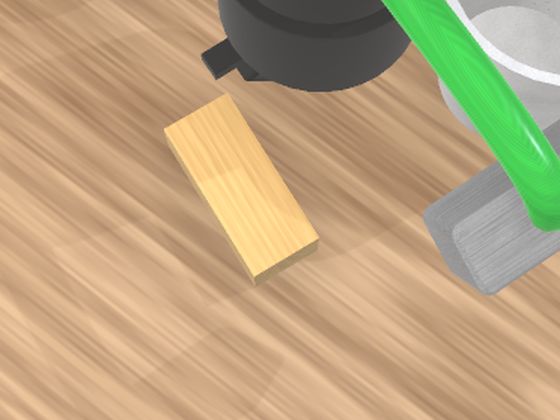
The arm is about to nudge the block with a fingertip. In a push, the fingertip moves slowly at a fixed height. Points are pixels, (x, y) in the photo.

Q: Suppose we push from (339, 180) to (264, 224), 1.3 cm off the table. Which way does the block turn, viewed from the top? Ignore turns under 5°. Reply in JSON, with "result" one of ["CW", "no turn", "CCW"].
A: {"result": "CW"}
